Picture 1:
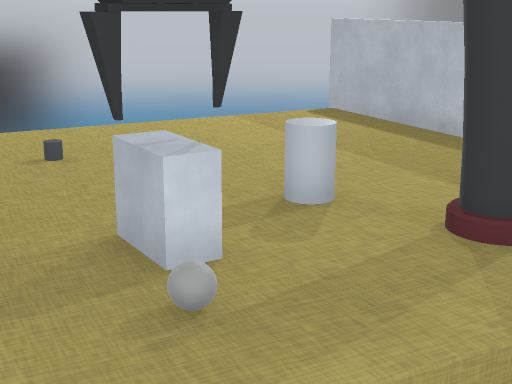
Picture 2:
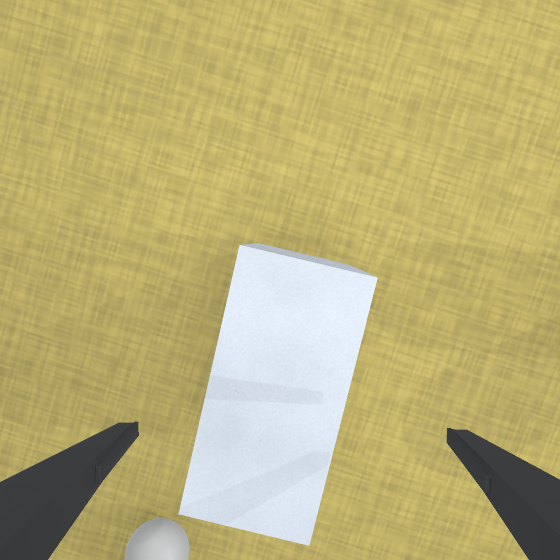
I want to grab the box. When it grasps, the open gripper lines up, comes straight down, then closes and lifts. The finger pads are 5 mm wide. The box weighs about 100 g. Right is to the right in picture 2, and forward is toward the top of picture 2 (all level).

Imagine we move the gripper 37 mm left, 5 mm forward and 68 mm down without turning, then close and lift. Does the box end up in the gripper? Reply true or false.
false

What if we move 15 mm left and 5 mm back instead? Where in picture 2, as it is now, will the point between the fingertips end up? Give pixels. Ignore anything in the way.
(241, 447)

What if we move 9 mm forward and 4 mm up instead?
(291, 406)
